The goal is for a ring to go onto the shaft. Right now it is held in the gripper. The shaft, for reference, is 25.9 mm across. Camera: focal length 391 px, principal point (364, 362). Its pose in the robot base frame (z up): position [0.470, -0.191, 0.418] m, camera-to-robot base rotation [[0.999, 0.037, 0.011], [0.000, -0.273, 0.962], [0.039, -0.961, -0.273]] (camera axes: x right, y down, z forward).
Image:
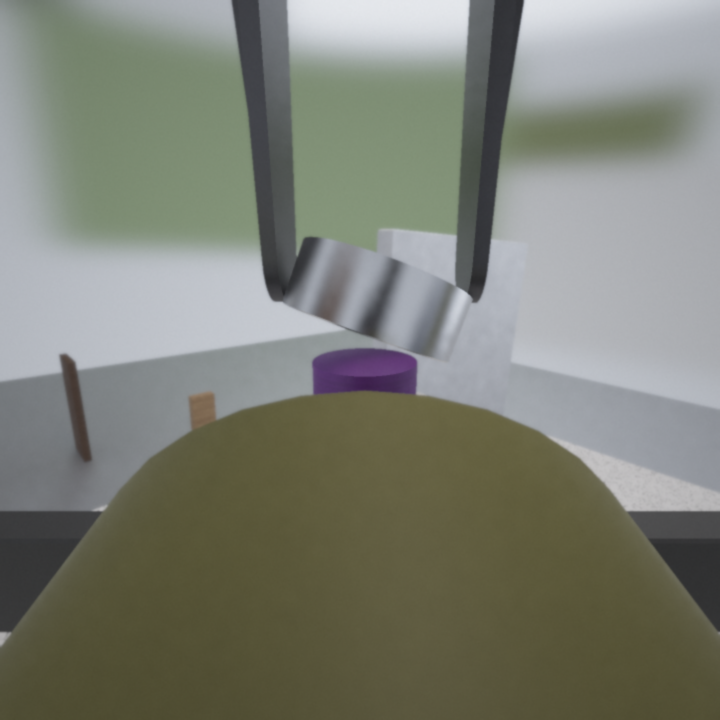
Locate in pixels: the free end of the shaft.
(364, 360)
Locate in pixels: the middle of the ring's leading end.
(365, 332)
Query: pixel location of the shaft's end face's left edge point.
(312, 360)
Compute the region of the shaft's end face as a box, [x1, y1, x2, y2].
[312, 348, 417, 376]
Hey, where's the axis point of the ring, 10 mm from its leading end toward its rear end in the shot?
(380, 292)
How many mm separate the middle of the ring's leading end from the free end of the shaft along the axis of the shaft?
7.6 mm
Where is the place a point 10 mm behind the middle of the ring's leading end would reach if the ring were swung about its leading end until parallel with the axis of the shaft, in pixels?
(365, 289)
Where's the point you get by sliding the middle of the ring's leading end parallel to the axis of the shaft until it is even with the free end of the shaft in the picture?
(365, 363)
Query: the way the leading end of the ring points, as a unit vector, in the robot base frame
[-0.30, -0.16, -0.94]
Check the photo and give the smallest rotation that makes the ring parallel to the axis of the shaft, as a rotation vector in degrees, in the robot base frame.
[9, -20, 0]
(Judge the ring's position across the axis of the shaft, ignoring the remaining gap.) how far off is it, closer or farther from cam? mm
closer, 3.1 mm
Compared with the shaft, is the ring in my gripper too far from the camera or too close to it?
It's too close to the camera.
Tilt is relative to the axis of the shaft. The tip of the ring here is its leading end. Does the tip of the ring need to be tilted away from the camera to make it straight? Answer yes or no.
yes
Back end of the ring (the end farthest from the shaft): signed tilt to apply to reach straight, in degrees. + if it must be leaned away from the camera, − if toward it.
-10°
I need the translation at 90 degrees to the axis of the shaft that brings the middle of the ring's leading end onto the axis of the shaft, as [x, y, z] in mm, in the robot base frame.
[-0.2, 3.1, 0.0]
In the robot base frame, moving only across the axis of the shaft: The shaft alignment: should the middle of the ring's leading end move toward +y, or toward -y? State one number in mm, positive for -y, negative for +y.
-3.1
